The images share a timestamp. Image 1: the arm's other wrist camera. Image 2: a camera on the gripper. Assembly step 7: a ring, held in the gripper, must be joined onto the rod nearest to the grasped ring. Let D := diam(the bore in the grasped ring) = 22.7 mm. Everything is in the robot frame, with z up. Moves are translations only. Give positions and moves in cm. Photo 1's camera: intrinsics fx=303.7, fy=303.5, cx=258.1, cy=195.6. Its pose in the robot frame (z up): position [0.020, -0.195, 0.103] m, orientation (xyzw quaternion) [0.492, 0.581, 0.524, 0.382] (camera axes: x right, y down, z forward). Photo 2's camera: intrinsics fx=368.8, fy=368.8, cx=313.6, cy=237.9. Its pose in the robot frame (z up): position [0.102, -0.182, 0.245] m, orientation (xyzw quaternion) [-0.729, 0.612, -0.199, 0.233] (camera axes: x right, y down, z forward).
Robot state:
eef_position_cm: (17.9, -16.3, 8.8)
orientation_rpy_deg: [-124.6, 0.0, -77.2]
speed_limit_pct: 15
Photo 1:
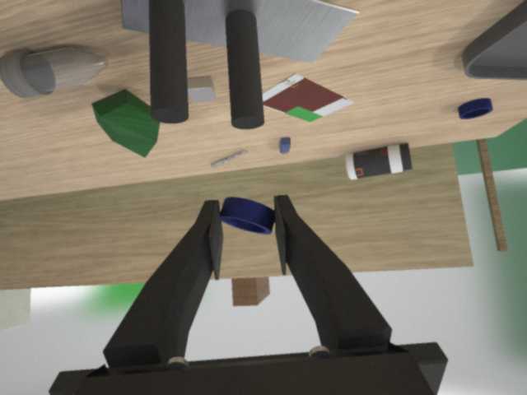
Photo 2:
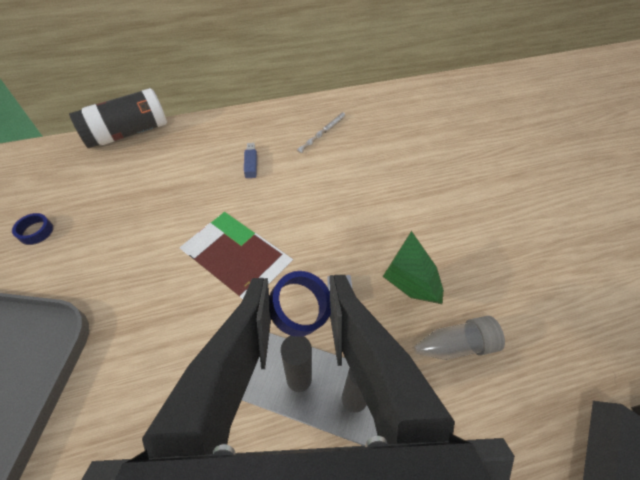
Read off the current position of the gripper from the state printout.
(17.9, -16.3, 8.8)
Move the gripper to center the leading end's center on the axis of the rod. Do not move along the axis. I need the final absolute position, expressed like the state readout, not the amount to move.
(17.3, -16.2, 8.8)
